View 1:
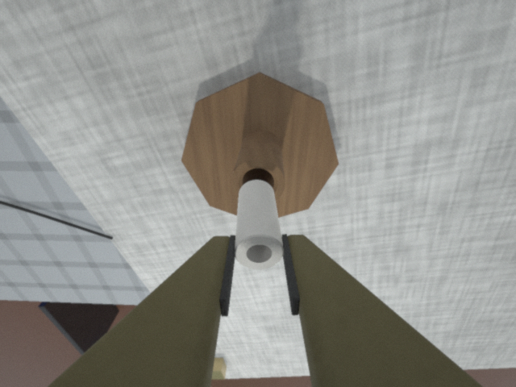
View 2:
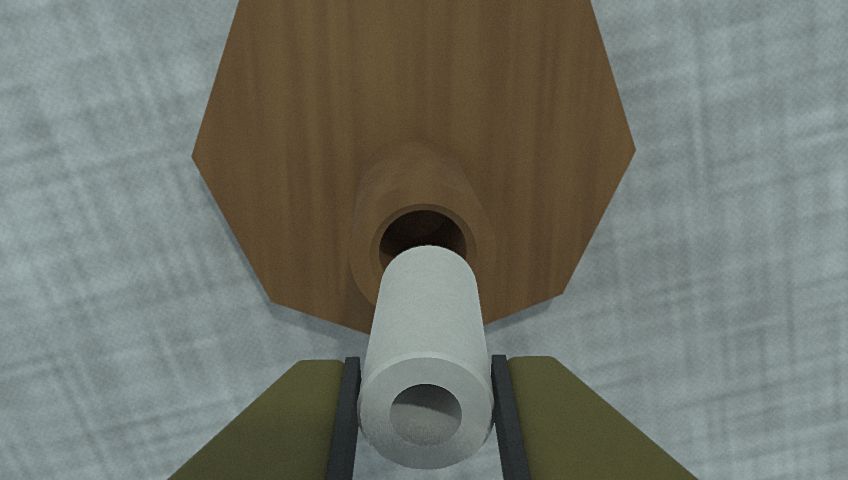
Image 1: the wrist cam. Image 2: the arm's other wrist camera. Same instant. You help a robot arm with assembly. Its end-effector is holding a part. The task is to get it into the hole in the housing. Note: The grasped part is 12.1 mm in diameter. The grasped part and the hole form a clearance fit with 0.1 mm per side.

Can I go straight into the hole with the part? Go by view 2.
Not yet. Swing the part's rear end 4 deg to the right, pivoting on its leading end. Shift the part 1 mm nearer to the camera. Then push it straight in.
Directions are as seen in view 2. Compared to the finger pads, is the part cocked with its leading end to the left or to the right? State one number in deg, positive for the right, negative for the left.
1
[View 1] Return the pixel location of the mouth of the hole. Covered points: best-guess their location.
(257, 184)
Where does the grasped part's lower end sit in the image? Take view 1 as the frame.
(256, 195)
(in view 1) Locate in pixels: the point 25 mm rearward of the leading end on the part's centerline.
(259, 249)
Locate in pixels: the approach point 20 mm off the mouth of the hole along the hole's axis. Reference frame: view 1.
(254, 217)
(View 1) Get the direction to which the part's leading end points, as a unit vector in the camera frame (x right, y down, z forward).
[-0.03, -0.53, 0.85]
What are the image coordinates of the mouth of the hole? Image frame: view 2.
(423, 255)
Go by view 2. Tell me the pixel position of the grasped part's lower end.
(428, 291)
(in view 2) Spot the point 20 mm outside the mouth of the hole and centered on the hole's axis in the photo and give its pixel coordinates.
(434, 319)
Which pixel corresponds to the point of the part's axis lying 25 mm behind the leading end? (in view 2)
(426, 406)
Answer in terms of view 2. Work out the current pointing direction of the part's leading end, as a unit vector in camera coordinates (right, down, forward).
[0.02, -0.33, 0.94]
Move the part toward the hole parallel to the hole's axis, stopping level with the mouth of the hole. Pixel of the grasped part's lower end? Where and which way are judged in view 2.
(423, 263)
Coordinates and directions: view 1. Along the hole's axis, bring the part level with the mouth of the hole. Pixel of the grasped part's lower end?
(257, 181)
